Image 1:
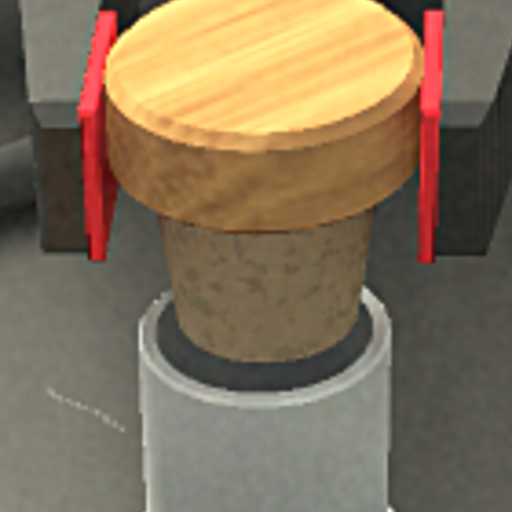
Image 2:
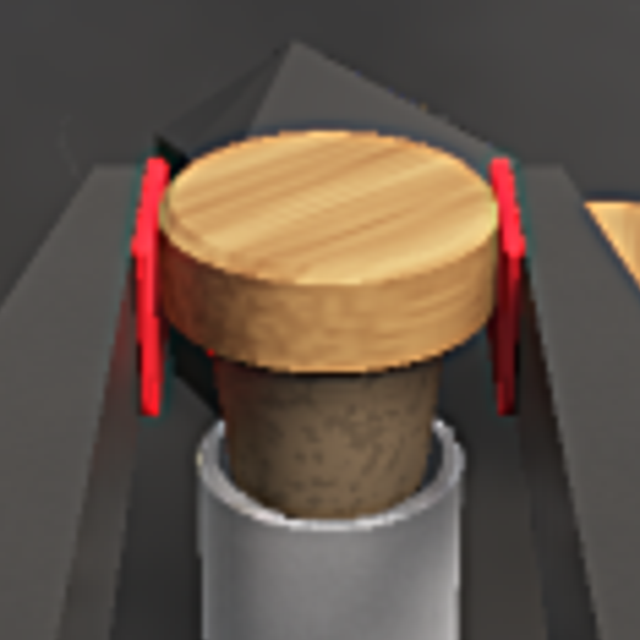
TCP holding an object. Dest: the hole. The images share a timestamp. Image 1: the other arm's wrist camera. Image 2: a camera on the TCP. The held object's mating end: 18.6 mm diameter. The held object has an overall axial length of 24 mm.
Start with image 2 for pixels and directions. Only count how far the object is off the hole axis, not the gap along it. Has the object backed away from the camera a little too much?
No

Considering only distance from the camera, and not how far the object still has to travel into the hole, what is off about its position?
It is too close to the camera

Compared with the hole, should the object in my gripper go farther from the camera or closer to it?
It should go farther from the camera.
